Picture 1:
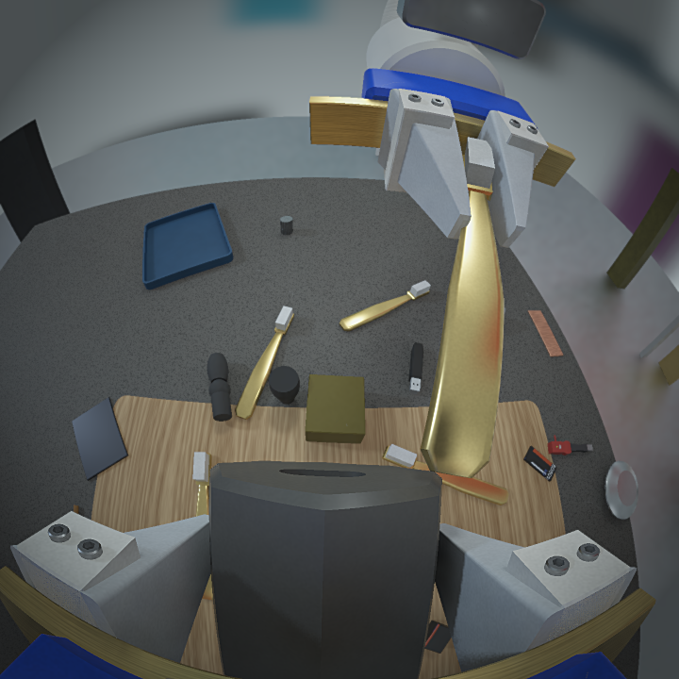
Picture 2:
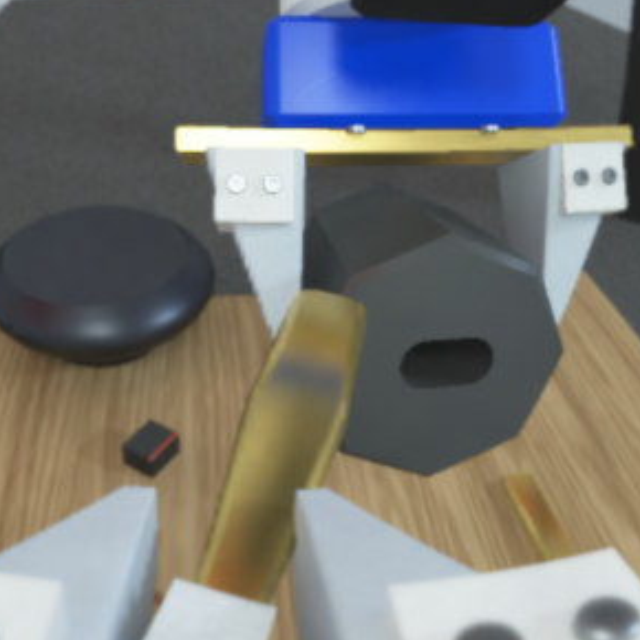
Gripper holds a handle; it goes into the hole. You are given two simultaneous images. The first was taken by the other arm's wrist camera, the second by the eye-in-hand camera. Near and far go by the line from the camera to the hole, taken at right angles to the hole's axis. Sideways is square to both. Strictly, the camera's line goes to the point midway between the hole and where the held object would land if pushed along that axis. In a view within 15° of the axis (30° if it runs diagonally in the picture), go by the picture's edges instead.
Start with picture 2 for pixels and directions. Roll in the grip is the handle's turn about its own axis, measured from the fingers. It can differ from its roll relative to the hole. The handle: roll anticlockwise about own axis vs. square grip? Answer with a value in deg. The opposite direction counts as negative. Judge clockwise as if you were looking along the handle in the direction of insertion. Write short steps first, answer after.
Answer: Across its leading end, its midline runs from (310, 296) to (353, 306)
Square in the fingers, that would run from (309, 299) to (354, 303)
So it's rolled about 10° clockwise
=> -10

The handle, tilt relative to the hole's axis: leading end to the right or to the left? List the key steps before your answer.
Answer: Leading end at (331, 301)
50 mm back along its center line: (288, 437)
If it were straight, that would be at (380, 414)
The difference has a component of 92.0 px to the left
At about 7.13 px/mm, that's 92.0 / 7.13 = 12.9 mm
Its tail end leans asin(12.9 / 50) = 15° that way, so its leading end points to the right
=> Right

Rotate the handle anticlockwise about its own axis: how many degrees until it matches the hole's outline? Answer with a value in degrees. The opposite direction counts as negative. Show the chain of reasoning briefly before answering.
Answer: Across its leading end, its midline runs from (310, 296) to (353, 306)
Matched to the hole, that would run from (309, 299) to (354, 302)
So it's rolled about 10° clockwise
=> 10

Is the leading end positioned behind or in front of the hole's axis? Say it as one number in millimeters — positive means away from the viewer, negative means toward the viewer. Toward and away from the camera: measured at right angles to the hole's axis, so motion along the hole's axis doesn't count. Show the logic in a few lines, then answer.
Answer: Picture 2: leading end at (331, 301), hole at (447, 363)
Picture 1: leading end at (451, 474), hole at (322, 473)
Let g be the gap along the axis, d the offset away from picture 2's camera, and s the offset to the right in picture 2
s ≈ -14.1 mm
In picture 2 it looks -24.4 mm out along the axis: 0.5 g + 0.86 d + 0.08 s = -24.4
In picture 1 it looks -0.9 mm out along the axis: 0.99 g + 0.11 d - 0.07 s = -0.9
Solving: g = 1.2 mm, d = -27.7 mm
=> -27.7
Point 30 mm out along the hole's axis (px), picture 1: (327, 356)
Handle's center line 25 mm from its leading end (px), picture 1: (470, 365)
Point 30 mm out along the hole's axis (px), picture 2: (494, 426)
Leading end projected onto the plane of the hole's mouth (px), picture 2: (330, 299)
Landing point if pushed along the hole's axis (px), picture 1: (450, 480)
